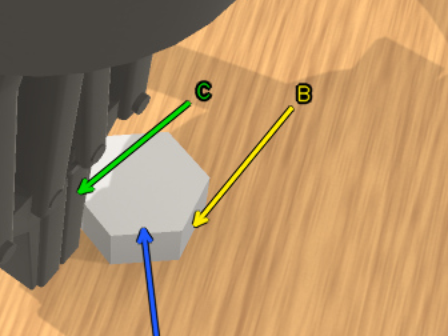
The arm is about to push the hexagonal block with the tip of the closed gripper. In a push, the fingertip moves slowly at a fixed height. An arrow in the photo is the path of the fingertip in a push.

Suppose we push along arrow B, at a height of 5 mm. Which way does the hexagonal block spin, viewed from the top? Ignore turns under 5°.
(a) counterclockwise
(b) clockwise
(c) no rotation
b

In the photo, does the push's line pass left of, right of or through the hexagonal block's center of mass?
Right of it

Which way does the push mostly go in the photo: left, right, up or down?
down

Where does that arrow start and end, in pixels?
From (291, 108) to (195, 224)
